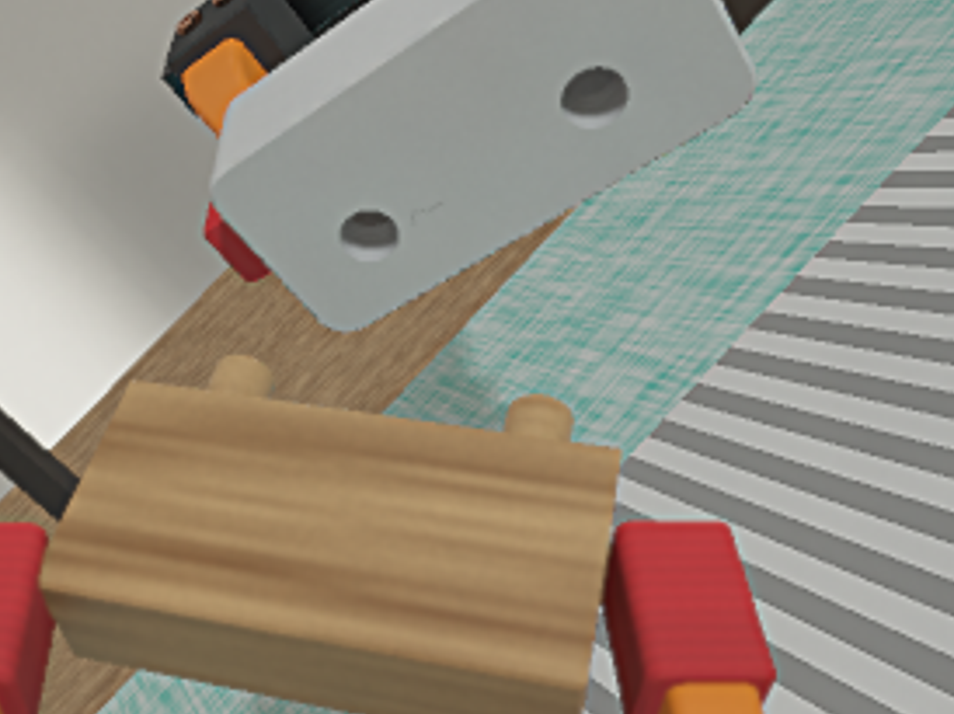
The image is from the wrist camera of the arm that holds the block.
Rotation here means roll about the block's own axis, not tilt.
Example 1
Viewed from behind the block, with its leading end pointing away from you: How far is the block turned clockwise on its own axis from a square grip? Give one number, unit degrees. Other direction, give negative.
-6
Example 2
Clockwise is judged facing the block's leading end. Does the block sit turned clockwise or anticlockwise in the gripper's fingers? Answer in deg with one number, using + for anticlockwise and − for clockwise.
-6
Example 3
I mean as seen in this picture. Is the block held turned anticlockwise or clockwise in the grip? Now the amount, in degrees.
Anticlockwise, 6 deg
